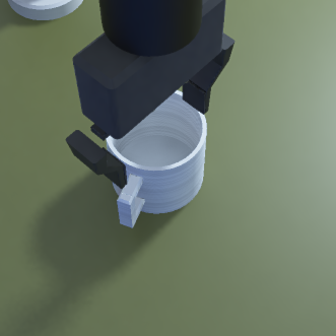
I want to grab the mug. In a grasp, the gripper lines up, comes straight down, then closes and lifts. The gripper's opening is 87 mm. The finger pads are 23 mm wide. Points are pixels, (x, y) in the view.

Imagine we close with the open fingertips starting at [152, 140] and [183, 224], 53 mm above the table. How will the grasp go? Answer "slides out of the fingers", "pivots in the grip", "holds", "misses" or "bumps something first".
holds
